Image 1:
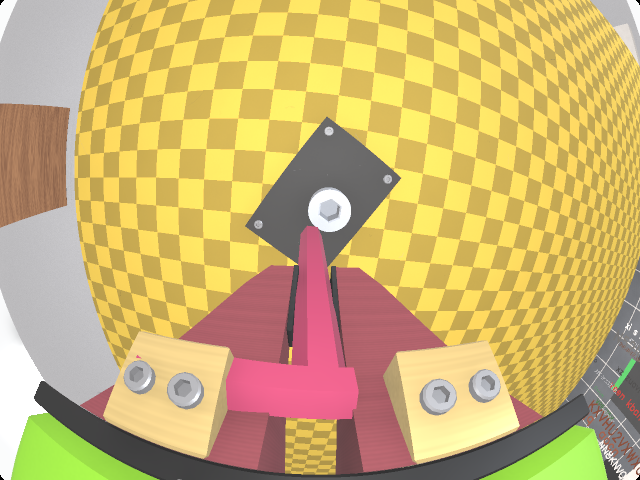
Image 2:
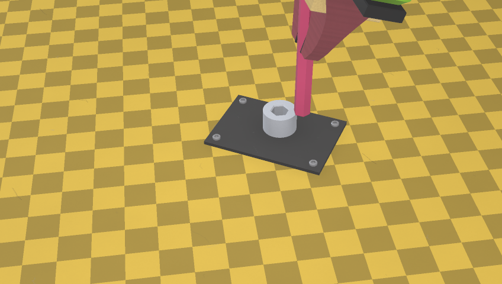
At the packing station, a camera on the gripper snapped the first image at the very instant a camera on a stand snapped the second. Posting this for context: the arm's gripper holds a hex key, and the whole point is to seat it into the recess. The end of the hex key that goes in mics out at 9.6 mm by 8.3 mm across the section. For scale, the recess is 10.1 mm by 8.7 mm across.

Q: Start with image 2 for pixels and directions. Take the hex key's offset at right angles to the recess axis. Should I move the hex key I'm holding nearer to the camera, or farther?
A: I should move it farther.
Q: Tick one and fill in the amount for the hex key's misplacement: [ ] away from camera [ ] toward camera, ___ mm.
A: Toward camera, 4.9 mm
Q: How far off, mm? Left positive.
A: -12.6 mm
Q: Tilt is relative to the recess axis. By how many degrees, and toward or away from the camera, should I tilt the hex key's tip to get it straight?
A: 3 degrees, away from the camera.
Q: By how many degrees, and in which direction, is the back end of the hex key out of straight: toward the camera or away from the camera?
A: 3°, away from the camera
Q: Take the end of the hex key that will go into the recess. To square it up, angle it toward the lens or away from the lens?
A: Away from the lens
